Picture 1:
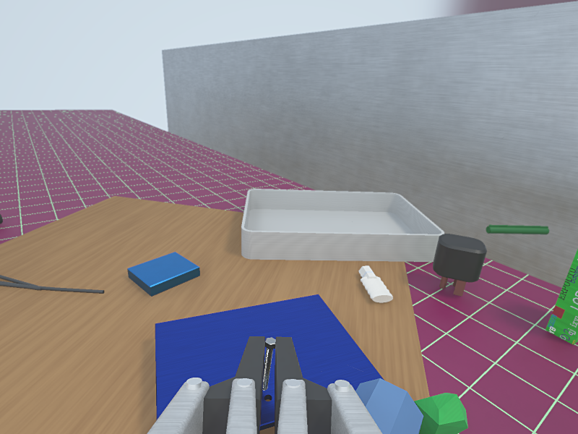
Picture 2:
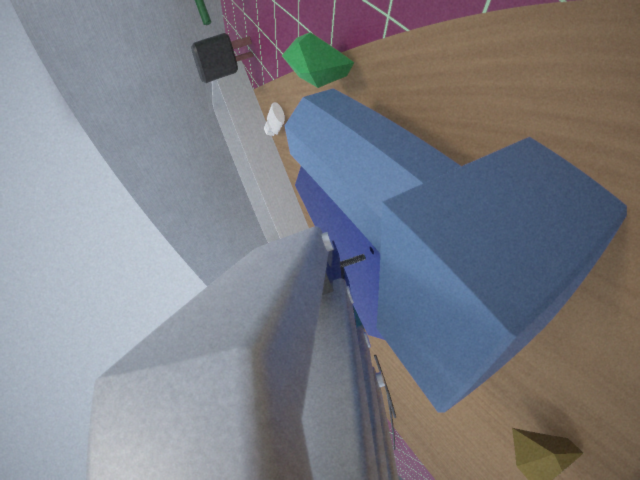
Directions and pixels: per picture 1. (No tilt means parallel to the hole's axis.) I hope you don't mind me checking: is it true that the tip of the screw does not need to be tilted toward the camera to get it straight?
Yes

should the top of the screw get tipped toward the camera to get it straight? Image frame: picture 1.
yes

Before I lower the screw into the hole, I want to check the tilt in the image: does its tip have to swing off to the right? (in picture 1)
Yes

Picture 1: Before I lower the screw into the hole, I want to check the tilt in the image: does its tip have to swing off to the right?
Yes

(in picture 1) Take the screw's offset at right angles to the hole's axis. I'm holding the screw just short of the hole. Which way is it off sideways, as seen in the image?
Left.

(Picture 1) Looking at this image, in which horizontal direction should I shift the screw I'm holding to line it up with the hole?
To the right.

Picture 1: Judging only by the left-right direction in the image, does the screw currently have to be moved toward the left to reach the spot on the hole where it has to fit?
No

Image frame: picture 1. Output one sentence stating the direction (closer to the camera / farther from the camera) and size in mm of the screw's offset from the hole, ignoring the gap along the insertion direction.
The screw is 2.8 mm farther from the camera.
